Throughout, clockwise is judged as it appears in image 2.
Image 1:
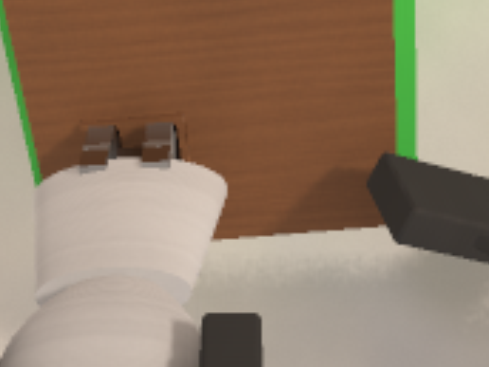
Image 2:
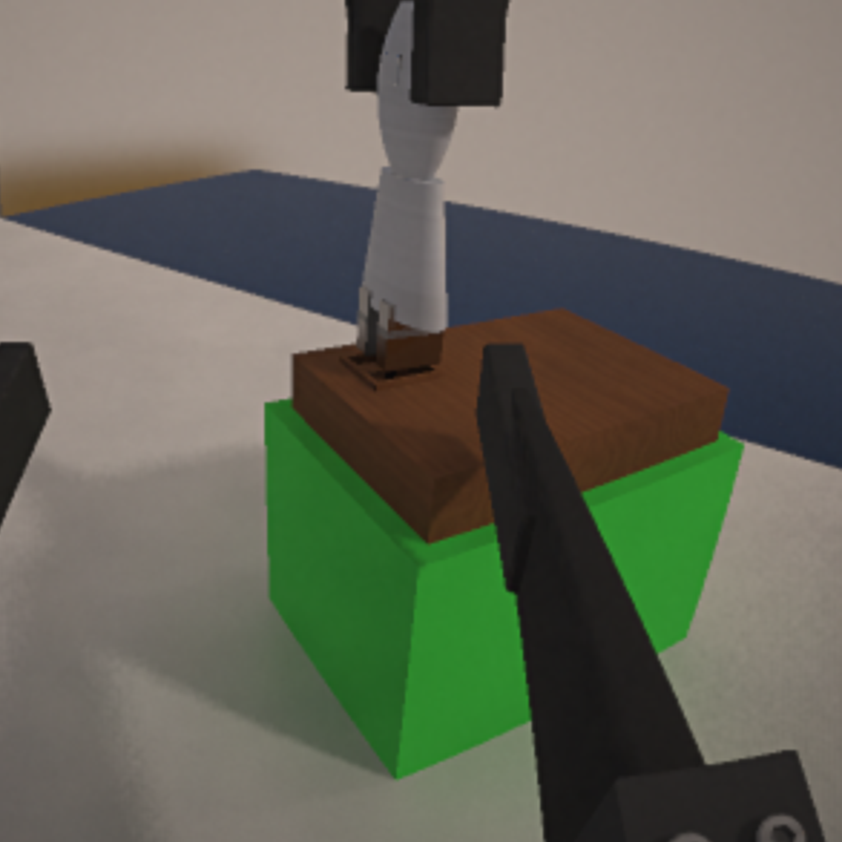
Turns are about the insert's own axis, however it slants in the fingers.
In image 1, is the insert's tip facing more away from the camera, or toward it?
Away

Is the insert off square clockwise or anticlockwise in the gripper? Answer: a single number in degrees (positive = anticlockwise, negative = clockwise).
3
